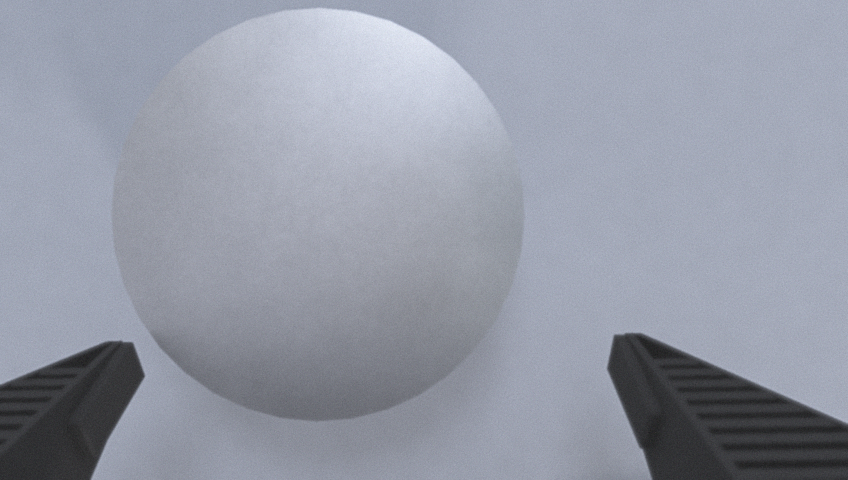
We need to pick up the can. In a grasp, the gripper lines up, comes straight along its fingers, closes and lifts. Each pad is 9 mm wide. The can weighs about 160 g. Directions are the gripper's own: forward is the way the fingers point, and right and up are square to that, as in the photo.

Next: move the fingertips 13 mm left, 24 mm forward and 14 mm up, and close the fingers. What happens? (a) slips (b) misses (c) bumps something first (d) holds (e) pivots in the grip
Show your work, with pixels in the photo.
Open fingertips: [109, 236] and [528, 229]
Their height above the table: 25 mm
Way in: clear.
The fingers overlap it by 15 mm from their tips.
Width at the pads: 84 mm
Once gripped, the pads press on it head-on.
Weight: about 160 g
Center of mass: [332, 218]
The pads can hold that.
Answer: d
